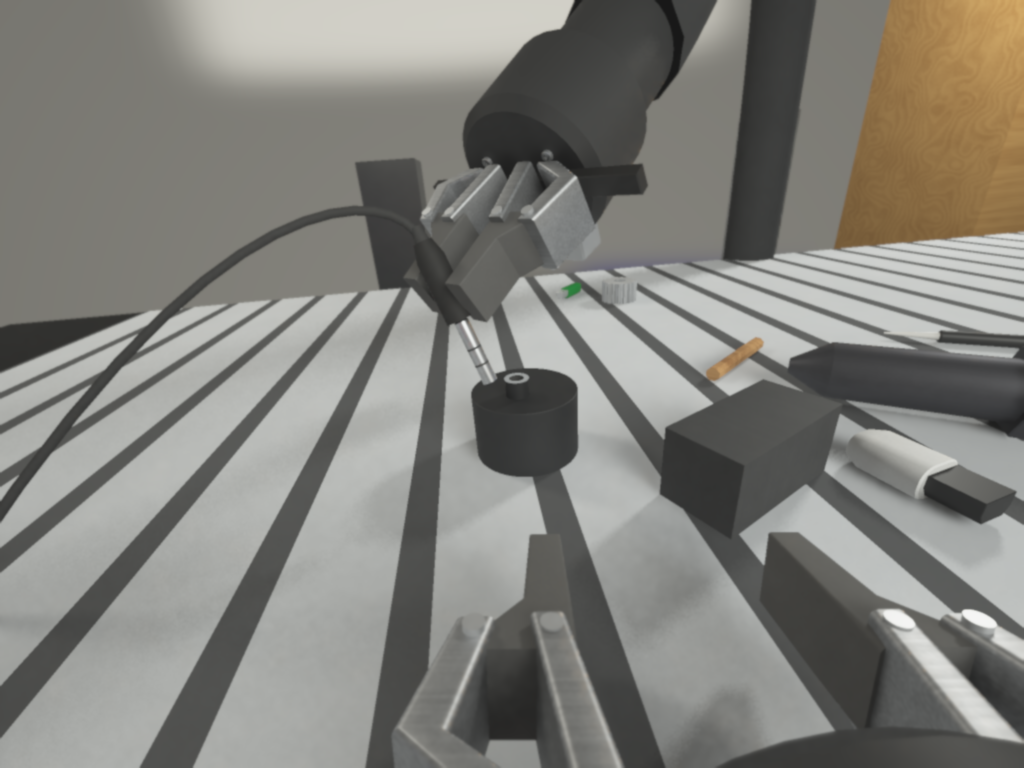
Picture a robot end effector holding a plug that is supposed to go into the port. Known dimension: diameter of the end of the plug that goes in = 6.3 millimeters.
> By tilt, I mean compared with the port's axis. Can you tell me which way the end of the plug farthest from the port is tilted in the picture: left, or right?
Left
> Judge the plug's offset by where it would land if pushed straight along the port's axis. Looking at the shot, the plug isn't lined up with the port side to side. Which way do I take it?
Right
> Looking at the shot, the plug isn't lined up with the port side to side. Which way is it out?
Left
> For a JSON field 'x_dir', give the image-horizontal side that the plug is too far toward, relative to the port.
left
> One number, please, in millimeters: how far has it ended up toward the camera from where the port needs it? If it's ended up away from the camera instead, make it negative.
+12.7 mm
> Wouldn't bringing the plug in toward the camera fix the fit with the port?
No
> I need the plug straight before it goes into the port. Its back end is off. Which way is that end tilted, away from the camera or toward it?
Away from the camera.
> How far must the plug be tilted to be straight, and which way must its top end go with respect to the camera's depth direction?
9 degrees, top end toward the camera
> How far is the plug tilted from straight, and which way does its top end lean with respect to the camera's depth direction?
9 degrees, top end away from the camera
